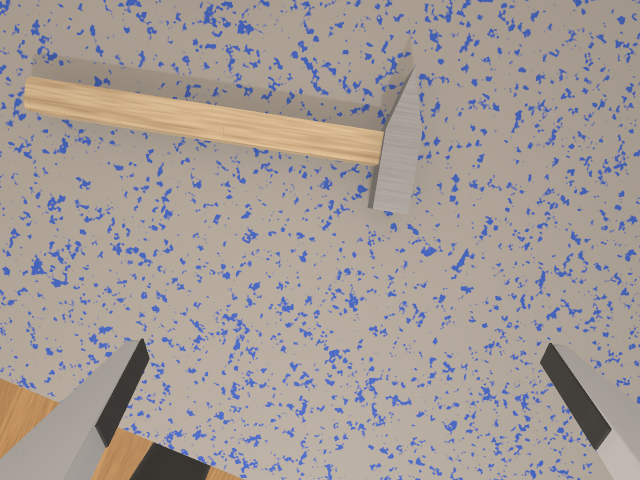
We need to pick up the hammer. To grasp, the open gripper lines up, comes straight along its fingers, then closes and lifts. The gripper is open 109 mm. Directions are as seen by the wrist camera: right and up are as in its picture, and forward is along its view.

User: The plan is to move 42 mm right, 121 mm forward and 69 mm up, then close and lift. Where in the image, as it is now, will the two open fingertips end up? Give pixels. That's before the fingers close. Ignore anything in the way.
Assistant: [311, 173] and [493, 176]

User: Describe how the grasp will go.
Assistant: It's held firmly, and lifts cleanly.

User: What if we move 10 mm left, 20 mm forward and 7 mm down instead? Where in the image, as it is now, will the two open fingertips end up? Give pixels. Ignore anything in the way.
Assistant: [144, 352] and [476, 355]

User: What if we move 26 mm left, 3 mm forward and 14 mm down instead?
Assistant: [59, 394] and [447, 397]

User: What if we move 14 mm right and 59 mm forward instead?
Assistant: [243, 308] and [495, 311]

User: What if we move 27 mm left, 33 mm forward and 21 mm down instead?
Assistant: [114, 379] and [415, 382]

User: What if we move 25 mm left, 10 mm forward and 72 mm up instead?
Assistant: [78, 97] and [440, 105]

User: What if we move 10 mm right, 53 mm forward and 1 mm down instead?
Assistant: [229, 314] and [491, 317]
